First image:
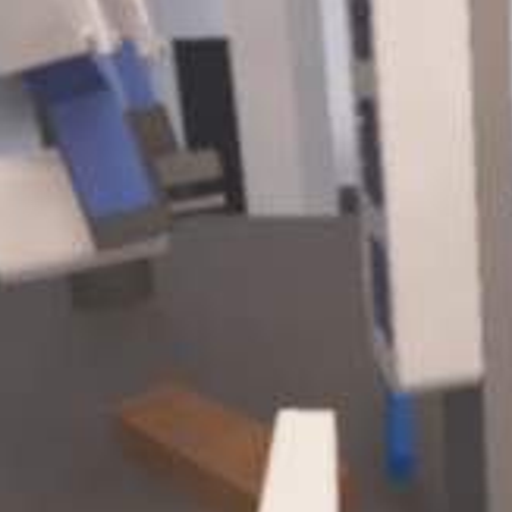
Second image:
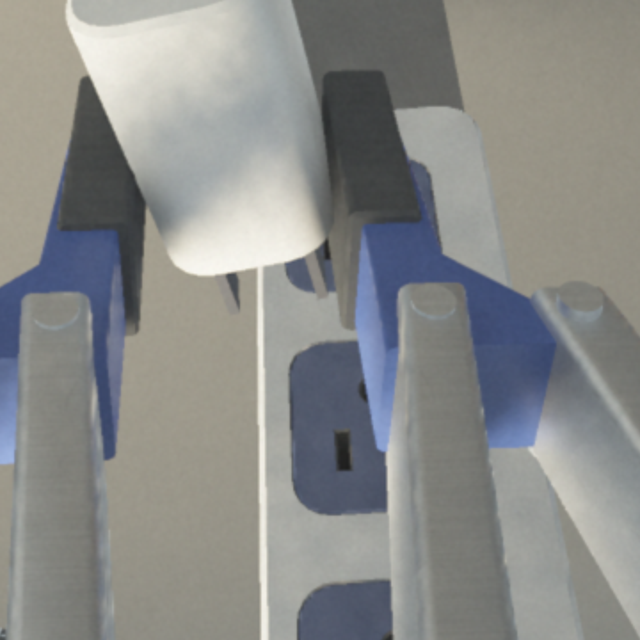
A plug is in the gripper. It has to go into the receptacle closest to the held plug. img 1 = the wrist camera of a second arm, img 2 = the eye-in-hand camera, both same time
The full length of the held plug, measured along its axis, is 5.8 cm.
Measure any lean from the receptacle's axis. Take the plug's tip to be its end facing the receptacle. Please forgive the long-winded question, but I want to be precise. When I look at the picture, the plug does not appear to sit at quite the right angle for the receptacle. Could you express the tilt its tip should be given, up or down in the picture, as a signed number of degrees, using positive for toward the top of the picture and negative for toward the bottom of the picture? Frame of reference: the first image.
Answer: -5°
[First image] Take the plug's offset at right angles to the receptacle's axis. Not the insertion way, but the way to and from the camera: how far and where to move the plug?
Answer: 12.4 mm farther from the camera
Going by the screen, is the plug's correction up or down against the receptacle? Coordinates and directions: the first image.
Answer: The correction is up on the screen.
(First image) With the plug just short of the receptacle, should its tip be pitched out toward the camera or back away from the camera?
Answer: Out toward the camera
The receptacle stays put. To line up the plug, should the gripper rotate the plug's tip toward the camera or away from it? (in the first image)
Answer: Rotate the tip 6° toward the camera.
